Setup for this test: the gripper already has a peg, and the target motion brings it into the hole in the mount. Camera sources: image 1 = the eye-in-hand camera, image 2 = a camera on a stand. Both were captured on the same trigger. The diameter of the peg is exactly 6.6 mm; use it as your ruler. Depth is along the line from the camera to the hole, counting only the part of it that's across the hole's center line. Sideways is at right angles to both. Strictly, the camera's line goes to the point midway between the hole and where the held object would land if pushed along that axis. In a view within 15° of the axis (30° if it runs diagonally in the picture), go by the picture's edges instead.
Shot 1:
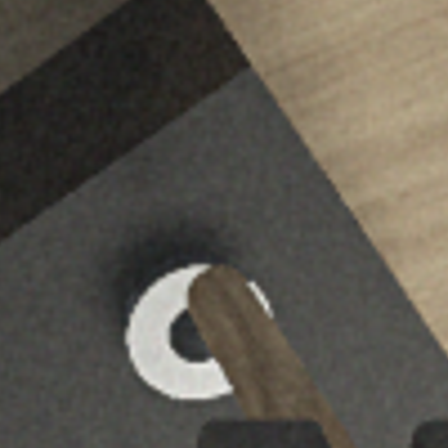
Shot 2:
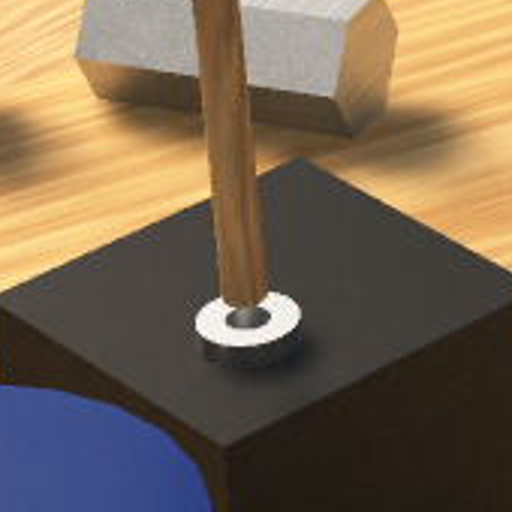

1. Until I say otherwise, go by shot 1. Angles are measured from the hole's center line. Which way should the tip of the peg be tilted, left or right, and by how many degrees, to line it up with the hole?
Right, 2.5 degrees
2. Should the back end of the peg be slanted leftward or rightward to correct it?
It should be slanted leftward.
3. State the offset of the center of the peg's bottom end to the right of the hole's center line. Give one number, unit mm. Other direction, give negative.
3.2
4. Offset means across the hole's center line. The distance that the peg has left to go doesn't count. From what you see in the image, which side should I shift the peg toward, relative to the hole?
The left
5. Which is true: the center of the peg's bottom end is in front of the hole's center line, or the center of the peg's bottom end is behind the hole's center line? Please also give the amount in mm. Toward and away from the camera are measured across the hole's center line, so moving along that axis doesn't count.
6.7 mm in front
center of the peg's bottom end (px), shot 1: (217, 296)
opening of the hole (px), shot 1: (200, 333)
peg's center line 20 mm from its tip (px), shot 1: (258, 364)
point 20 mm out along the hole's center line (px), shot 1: (230, 409)
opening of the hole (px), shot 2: (248, 318)
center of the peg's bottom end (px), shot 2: (245, 295)
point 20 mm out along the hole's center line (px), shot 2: (240, 199)
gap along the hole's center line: 8.2 mm
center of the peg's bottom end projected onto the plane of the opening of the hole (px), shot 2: (248, 344)
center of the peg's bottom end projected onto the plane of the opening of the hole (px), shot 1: (205, 268)
